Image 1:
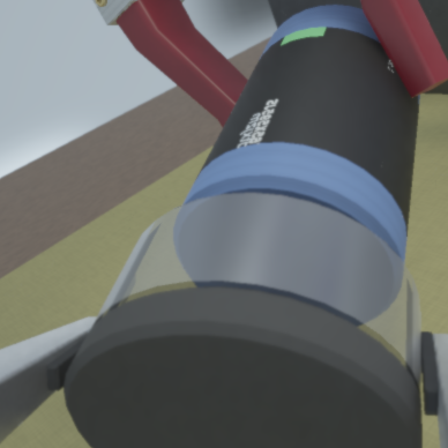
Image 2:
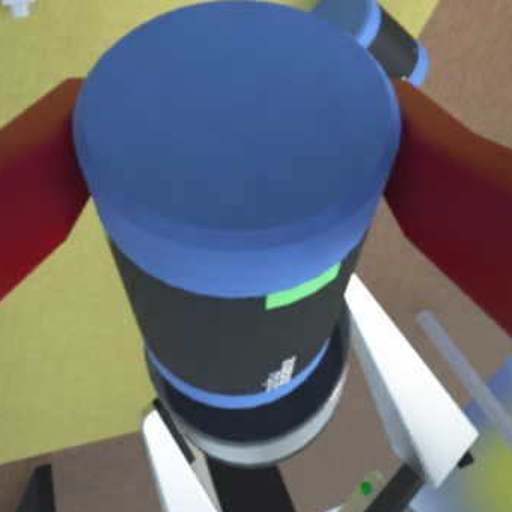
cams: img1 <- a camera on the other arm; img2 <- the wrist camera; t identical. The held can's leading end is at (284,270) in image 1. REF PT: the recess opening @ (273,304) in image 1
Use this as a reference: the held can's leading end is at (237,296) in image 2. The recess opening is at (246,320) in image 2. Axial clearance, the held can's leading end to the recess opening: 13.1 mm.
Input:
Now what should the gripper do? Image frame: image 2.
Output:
Tilt the held can's tail end 4.5° left, pivoting on its leading end. Shift the held can 3 mm closer to the camera. Then guide it straight in.
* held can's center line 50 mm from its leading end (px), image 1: (321,145)
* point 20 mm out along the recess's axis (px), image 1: (288,241)
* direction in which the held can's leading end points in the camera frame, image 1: [-0.16, 0.65, -0.75]
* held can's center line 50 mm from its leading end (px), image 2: (238,208)
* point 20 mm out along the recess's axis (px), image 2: (242,293)
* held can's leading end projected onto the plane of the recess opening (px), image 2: (240,313)
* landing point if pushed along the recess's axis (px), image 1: (274,312)
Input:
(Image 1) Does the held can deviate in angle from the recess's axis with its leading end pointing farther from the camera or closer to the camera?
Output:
farther
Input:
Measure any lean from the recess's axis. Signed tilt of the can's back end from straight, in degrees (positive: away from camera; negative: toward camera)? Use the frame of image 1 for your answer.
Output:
-3.9°
